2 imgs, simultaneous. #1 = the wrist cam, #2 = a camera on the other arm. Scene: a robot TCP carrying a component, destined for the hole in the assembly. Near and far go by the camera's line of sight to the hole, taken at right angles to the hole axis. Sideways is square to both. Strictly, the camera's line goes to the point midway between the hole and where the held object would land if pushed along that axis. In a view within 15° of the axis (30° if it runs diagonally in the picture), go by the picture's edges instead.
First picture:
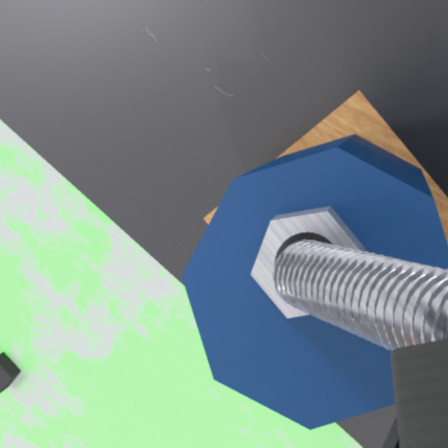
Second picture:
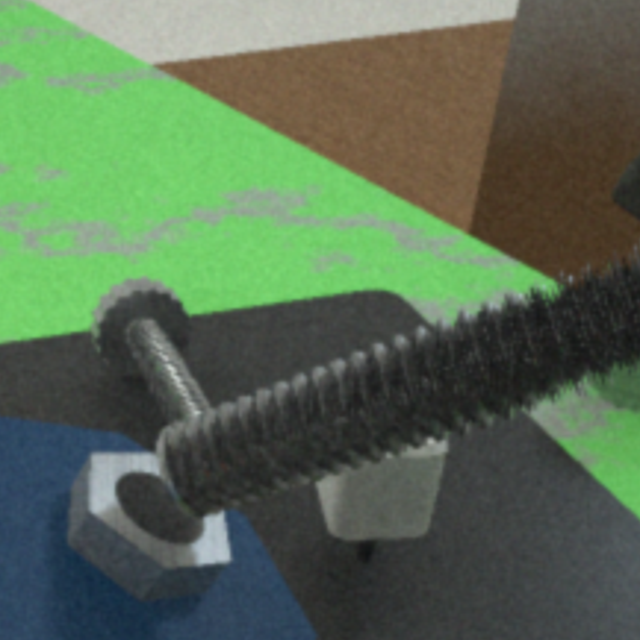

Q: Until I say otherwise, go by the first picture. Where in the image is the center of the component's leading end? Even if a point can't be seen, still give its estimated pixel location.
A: (302, 272)

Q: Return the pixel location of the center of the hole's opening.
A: (307, 264)

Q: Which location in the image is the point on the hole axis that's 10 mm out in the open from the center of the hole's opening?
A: (301, 275)

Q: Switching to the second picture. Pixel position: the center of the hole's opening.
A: (160, 506)

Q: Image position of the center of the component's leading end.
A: (183, 472)

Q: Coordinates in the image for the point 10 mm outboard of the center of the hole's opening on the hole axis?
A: (191, 462)

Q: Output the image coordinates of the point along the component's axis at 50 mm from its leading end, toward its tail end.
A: (508, 356)

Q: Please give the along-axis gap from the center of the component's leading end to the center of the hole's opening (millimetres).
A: 8 mm

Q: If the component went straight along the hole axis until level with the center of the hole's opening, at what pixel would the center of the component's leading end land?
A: (160, 506)

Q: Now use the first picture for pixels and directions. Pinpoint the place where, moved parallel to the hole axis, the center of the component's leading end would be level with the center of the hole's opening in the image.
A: (307, 264)

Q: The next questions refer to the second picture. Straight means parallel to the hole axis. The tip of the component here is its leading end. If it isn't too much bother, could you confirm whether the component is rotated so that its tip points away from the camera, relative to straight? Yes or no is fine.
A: Yes

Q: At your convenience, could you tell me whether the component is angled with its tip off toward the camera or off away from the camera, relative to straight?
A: Away

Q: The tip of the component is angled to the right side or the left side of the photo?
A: It is angled to the left side.

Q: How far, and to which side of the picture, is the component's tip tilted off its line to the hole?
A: 31° to the left
